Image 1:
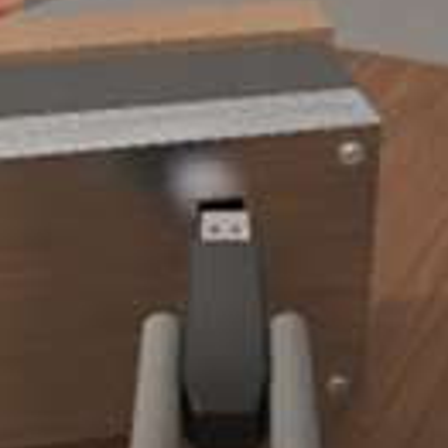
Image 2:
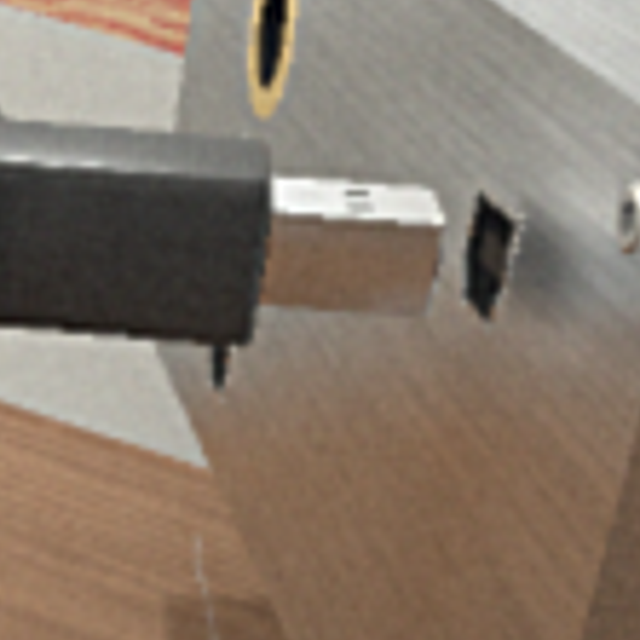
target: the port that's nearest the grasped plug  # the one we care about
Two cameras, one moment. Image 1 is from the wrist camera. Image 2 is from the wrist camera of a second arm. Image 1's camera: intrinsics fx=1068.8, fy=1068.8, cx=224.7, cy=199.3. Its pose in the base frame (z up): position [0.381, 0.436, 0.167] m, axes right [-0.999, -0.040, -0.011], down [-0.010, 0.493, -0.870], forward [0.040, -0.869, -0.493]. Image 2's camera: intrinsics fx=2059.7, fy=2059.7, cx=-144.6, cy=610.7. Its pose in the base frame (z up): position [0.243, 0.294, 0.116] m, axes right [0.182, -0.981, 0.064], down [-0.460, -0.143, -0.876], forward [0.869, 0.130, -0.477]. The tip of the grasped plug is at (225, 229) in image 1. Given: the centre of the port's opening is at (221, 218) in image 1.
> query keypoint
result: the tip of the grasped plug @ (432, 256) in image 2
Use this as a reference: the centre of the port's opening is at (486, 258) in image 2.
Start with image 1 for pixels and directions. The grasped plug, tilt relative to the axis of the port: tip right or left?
Right
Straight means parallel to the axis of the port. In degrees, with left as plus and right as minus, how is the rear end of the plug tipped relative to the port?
+11°
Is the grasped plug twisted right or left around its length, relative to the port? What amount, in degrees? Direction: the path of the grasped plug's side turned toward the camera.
0°
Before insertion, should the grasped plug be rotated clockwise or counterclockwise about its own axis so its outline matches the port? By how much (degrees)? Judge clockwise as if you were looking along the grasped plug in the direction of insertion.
0°
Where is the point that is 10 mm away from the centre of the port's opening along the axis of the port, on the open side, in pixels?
(231, 247)
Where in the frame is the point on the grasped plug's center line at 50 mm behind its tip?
(225, 429)
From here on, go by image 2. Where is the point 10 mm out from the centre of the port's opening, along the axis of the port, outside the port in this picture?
(347, 251)
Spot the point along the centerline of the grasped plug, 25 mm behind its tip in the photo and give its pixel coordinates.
(78, 228)
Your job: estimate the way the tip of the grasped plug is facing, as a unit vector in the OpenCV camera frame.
[0.99, 0.10, -0.11]
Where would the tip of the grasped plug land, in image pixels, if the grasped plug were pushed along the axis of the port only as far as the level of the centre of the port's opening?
(486, 259)
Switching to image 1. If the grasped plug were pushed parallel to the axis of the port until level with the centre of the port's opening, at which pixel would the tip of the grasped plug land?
(221, 218)
